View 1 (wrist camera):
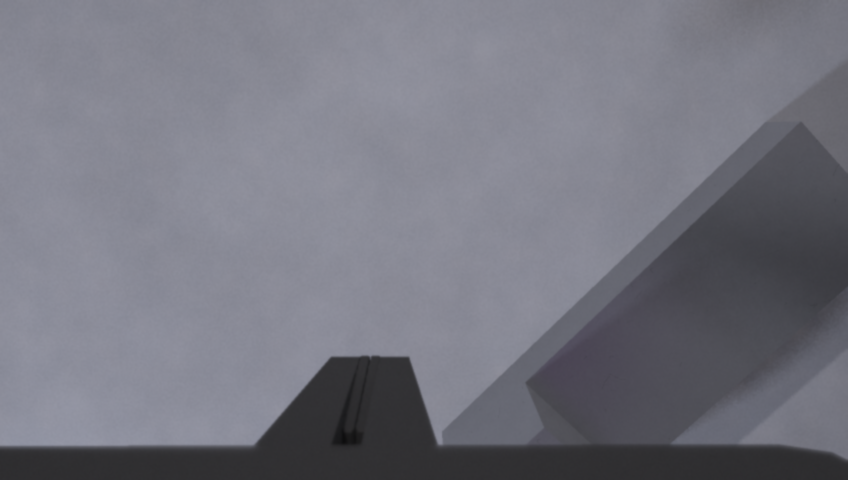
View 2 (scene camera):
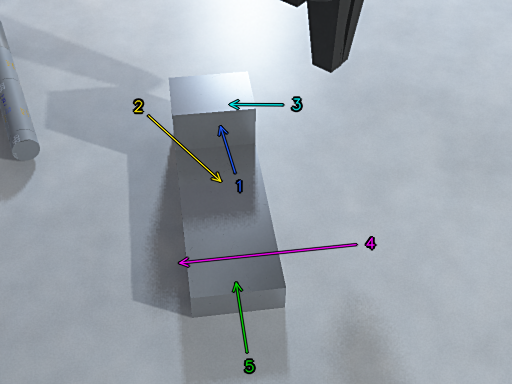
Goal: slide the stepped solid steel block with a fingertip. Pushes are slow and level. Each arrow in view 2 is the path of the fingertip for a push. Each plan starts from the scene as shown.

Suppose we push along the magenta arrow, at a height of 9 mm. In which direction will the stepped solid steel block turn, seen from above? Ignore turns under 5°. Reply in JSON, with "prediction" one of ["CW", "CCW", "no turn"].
{"prediction": "CW"}

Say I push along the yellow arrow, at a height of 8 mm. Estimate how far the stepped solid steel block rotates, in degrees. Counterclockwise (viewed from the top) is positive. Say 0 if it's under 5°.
-10
